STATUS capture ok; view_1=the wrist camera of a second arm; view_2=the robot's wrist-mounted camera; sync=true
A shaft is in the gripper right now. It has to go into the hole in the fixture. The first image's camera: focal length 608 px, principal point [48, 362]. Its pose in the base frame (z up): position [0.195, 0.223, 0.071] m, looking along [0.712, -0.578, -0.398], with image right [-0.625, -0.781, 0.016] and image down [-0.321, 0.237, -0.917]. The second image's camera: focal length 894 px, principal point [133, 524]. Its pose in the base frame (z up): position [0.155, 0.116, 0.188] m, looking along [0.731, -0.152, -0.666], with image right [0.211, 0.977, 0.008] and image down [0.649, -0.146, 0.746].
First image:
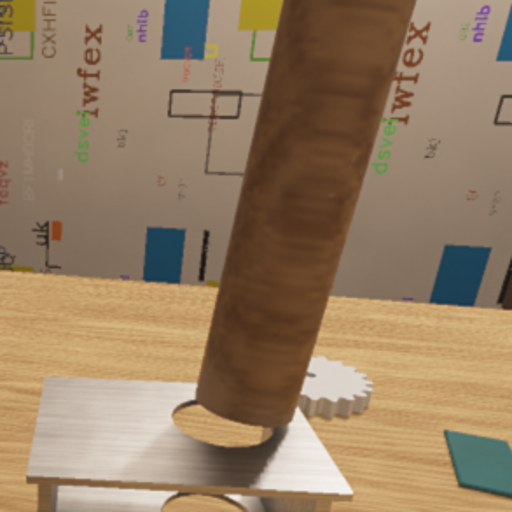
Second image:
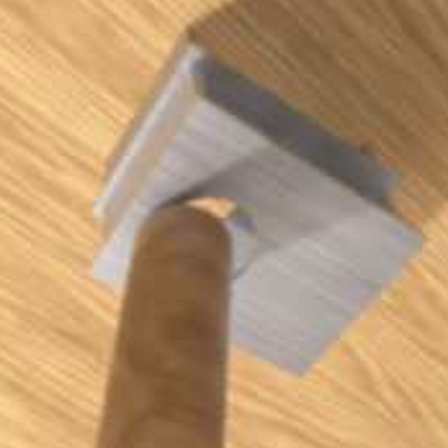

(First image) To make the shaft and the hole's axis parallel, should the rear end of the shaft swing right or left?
Left

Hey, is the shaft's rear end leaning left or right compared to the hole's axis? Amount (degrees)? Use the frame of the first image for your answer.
Right, 4.8°

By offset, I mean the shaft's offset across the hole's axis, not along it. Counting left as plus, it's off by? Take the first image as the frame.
-4.3 mm

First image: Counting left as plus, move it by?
4.3 mm

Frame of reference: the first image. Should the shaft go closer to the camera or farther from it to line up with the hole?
Closer

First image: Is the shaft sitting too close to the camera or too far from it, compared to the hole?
Too far

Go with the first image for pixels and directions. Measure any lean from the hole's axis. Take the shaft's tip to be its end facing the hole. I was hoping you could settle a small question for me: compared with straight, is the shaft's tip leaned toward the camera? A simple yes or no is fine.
Yes

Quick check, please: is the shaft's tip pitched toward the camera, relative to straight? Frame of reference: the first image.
Yes
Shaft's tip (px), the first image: [243, 404]
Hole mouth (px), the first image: [221, 420]
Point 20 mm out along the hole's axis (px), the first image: [233, 342]
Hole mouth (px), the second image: [206, 245]
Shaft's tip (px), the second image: [182, 251]
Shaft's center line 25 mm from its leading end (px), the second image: [175, 313]
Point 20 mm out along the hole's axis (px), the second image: [212, 294]
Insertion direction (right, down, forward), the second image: [-0.01, -0.75, 0.67]
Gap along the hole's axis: 3.3 mm
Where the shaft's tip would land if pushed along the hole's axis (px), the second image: [181, 244]
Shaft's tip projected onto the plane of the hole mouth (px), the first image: [241, 416]
